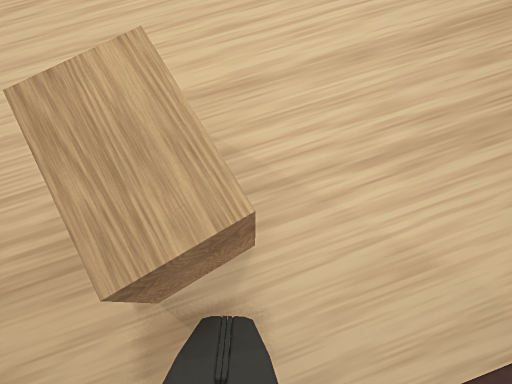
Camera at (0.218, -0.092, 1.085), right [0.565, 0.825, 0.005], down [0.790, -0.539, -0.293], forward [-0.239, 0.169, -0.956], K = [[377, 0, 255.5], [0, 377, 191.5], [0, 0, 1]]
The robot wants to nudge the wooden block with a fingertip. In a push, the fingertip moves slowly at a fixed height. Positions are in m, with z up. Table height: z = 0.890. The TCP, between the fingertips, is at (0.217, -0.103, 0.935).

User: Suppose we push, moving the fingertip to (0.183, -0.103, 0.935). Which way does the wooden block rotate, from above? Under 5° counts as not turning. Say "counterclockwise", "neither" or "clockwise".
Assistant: neither

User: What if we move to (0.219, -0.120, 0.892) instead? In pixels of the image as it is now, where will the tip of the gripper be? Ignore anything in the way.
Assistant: (205, 343)

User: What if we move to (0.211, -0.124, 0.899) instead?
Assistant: (188, 333)

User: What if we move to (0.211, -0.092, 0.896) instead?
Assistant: (245, 293)
